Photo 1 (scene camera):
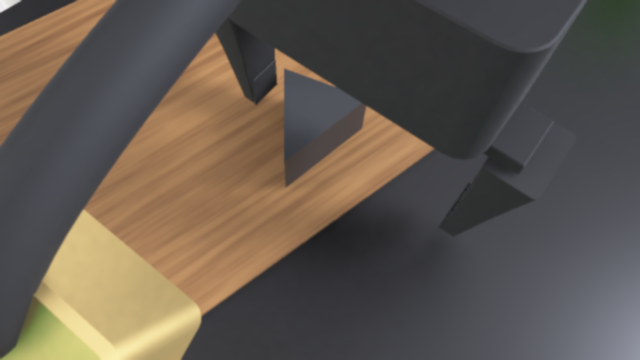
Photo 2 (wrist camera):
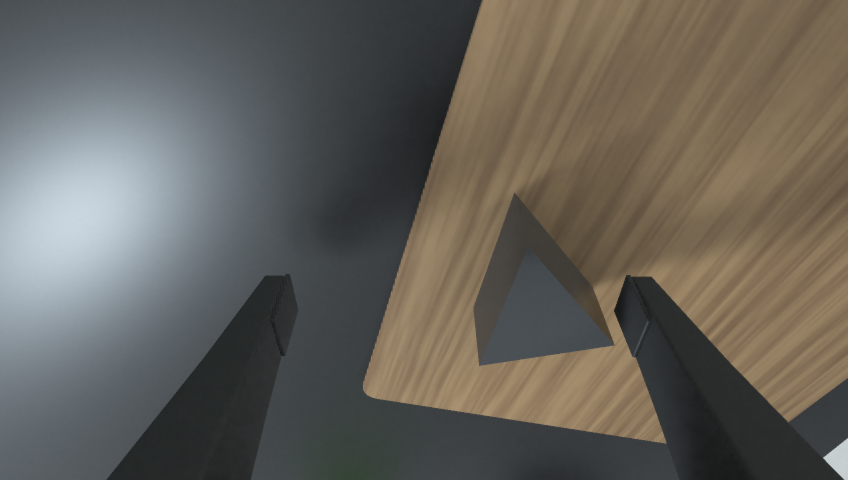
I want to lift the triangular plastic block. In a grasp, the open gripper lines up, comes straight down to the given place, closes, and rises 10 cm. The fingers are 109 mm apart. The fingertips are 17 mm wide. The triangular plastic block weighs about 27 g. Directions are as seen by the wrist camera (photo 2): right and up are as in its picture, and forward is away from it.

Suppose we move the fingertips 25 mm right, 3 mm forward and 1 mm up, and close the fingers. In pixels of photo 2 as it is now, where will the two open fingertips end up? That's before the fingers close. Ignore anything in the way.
(370, 287) and (690, 288)

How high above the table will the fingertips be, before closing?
11 mm

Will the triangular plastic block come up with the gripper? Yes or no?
Yes

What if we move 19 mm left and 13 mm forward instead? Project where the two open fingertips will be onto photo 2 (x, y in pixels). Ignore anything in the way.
(251, 288) and (551, 289)

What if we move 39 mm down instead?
(294, 408) and (619, 409)

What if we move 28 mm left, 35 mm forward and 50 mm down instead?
(249, 406) and (517, 407)
